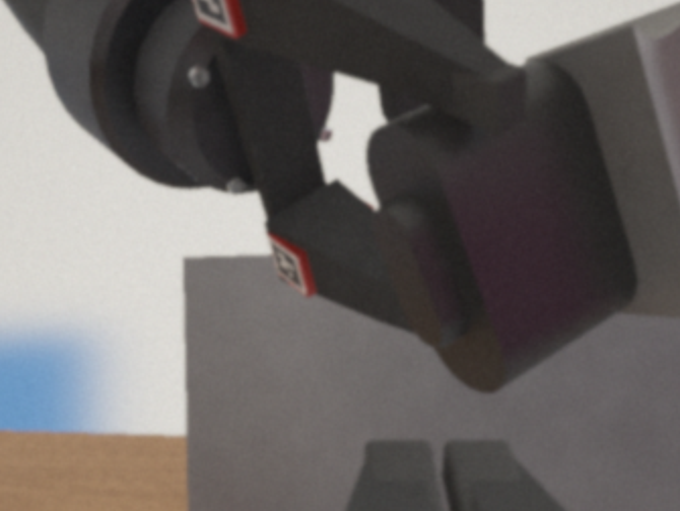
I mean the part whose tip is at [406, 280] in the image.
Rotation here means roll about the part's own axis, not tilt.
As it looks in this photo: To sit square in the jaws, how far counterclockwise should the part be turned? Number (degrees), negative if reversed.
-31
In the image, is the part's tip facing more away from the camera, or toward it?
Toward
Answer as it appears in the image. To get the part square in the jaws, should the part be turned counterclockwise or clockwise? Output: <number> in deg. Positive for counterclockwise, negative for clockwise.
-31
